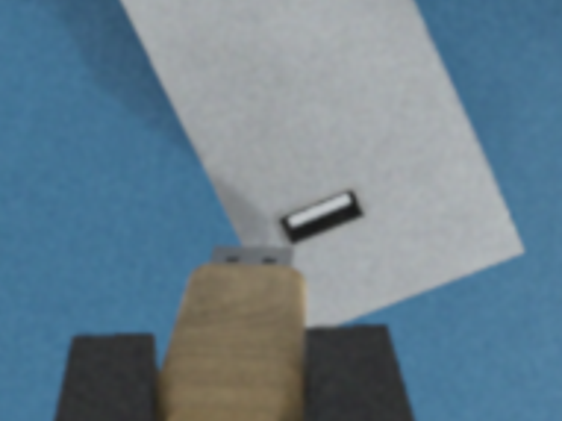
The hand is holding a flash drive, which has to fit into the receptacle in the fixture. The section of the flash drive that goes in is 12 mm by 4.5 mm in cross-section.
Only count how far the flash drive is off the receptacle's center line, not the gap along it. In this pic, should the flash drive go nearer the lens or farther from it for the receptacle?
Nearer
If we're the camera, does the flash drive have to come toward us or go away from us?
toward us
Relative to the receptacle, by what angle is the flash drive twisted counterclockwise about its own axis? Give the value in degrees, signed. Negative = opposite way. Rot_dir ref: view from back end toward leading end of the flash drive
-25
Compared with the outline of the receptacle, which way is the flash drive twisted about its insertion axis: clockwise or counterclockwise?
It's twisted clockwise.
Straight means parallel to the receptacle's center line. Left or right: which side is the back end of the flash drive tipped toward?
Right
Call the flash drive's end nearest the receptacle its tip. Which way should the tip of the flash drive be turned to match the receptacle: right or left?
Right
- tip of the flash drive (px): (253, 259)
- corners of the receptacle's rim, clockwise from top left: (278, 218), (352, 188), (365, 216), (291, 246)
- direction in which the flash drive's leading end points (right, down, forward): [0.09, -0.17, 0.98]
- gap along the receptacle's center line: 3.9 mm
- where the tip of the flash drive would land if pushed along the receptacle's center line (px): (256, 249)
